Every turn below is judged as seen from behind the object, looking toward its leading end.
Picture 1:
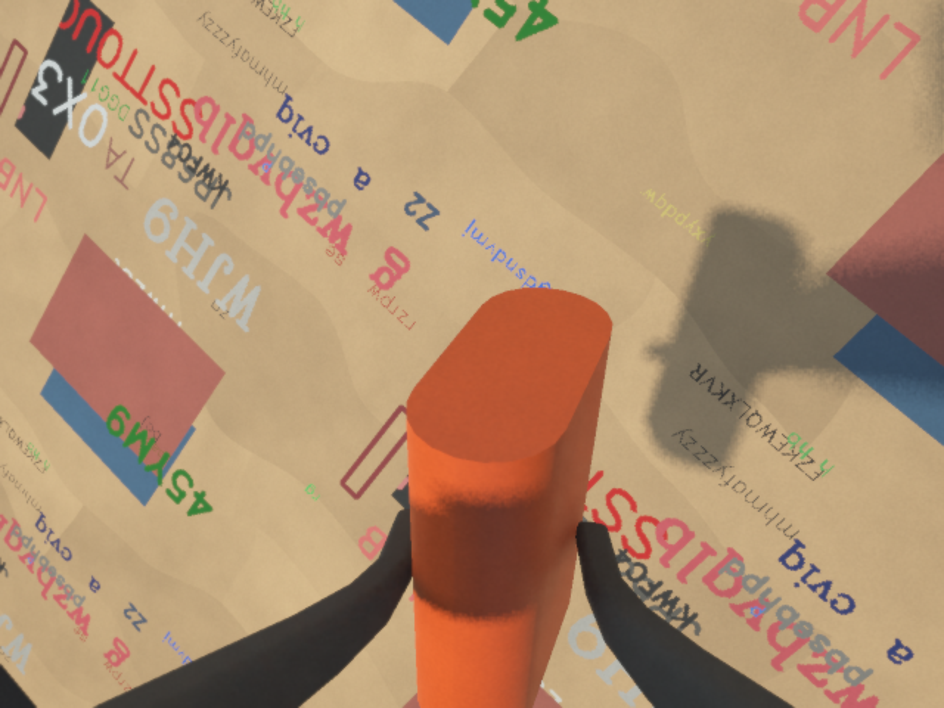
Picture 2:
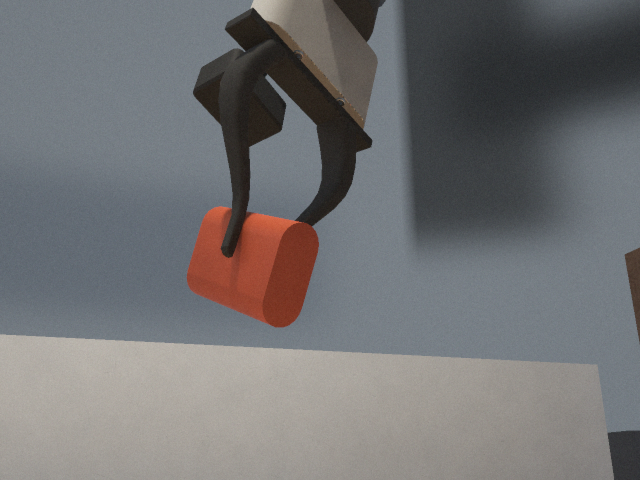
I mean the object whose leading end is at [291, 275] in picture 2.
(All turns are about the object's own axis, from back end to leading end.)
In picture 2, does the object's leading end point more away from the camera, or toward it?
toward

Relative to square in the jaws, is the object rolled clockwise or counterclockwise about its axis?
clockwise
